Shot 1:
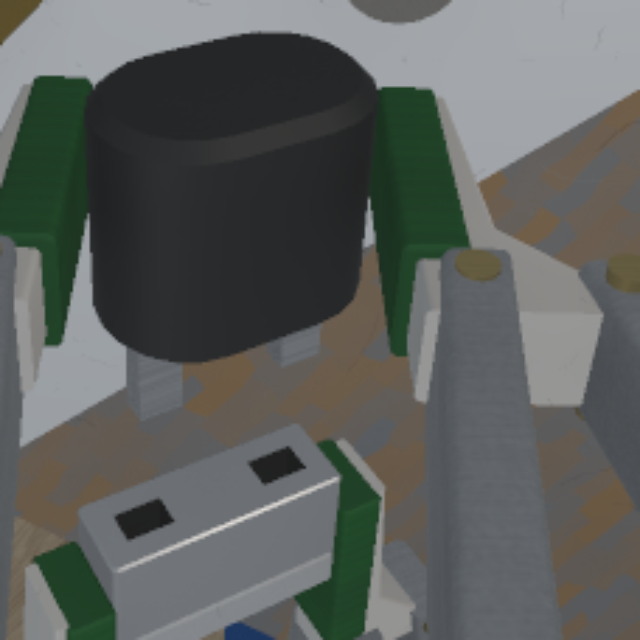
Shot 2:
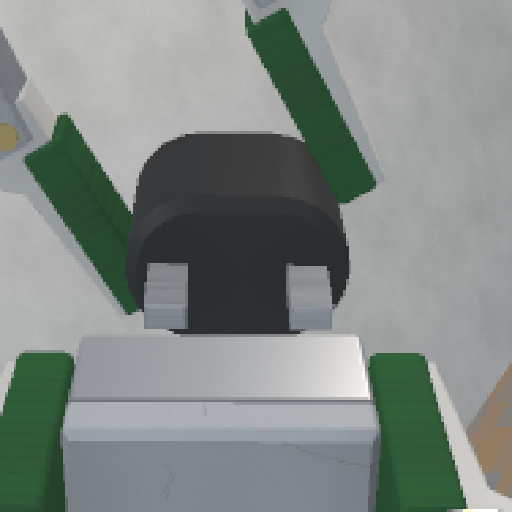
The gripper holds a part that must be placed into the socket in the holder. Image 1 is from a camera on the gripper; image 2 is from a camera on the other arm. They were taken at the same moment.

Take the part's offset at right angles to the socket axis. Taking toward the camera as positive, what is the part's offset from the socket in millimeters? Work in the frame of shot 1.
-2.5 mm
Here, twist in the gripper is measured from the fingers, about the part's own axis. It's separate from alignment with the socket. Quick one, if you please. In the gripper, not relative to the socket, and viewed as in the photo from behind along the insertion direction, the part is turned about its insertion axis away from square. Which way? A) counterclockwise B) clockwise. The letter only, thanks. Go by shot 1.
A
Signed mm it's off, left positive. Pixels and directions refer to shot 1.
-1.5 mm
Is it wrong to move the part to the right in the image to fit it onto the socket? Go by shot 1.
Yes
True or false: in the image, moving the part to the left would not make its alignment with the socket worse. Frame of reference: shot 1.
True
